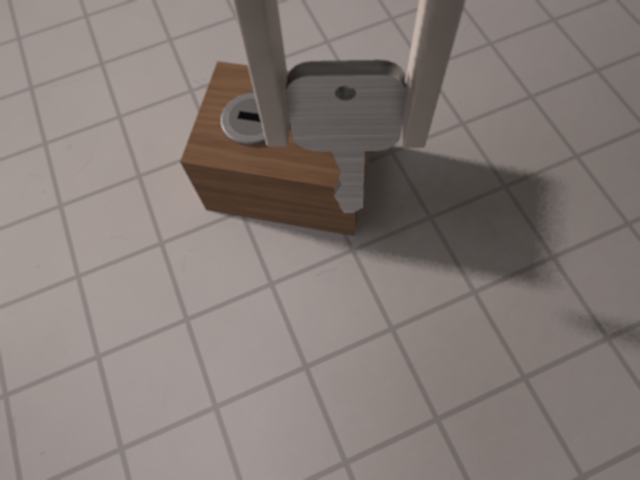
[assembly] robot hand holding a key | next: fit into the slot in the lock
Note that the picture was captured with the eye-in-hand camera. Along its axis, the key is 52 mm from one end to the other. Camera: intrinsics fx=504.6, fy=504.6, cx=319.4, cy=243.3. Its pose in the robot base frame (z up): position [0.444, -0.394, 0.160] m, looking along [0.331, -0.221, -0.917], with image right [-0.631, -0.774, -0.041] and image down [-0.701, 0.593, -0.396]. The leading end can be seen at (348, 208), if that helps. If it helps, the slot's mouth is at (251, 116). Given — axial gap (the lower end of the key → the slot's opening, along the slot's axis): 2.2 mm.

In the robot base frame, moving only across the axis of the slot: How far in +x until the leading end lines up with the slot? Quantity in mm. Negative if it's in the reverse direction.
44.2
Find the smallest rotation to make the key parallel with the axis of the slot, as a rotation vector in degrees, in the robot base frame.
[-1, -3, 0]
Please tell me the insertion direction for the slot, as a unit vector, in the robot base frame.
[0.00, 0.00, -1.00]
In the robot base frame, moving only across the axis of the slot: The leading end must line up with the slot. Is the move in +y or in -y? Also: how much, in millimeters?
1.3 mm +y
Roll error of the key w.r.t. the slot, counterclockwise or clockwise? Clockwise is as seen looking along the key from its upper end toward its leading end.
Counterclockwise
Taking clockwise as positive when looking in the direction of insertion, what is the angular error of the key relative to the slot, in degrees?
-10°
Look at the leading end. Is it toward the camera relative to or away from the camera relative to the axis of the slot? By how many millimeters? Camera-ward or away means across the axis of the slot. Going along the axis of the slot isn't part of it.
37.3 mm toward
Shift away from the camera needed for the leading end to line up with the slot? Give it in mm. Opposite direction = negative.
37.3
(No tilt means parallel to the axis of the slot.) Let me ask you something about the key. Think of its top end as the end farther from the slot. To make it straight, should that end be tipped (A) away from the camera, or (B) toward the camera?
B
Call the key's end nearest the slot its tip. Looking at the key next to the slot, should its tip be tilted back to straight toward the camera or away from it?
Its tip should be tilted back away from the camera.
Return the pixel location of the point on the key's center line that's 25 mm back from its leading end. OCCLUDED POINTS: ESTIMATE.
(347, 154)
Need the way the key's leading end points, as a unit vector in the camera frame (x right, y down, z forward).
[0.06, 0.43, 0.90]
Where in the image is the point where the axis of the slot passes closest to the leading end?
(250, 112)
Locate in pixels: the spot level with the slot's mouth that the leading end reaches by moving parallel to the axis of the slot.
(348, 212)
